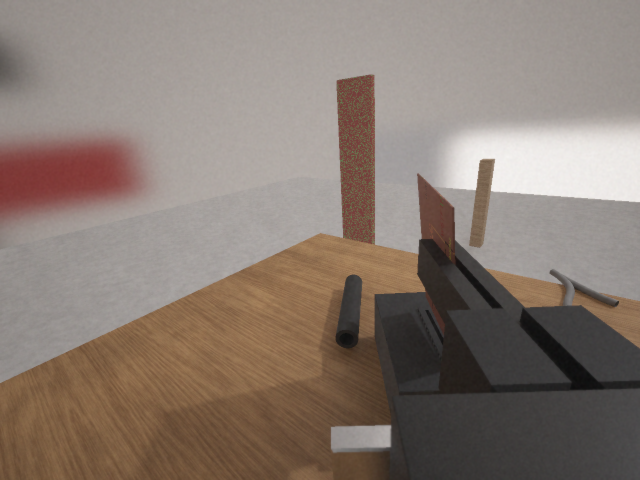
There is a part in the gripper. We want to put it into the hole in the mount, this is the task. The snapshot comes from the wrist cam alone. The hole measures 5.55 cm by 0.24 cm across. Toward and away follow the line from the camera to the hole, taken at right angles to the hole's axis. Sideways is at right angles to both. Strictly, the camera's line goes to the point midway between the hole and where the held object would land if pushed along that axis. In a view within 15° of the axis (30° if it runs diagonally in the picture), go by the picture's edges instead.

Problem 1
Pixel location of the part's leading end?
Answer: (439, 323)
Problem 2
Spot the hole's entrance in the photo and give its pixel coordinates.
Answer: (440, 336)
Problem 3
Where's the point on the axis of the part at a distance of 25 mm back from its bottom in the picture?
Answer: (437, 290)
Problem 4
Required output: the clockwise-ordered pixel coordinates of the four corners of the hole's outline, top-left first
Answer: (424, 309), (428, 309), (460, 370), (455, 371)
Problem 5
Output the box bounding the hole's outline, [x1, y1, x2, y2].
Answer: [424, 309, 460, 371]
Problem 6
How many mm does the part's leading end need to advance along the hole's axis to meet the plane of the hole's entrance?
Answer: 6.4 mm
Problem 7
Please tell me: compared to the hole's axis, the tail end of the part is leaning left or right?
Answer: left
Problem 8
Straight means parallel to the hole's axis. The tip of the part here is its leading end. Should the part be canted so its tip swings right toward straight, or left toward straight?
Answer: Left
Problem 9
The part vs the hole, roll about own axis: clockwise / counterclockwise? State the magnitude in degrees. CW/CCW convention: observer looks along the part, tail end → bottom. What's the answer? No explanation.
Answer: 0°
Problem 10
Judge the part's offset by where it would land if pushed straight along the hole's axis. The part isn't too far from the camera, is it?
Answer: Yes, it is.
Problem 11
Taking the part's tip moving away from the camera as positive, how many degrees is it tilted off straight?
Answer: 8°
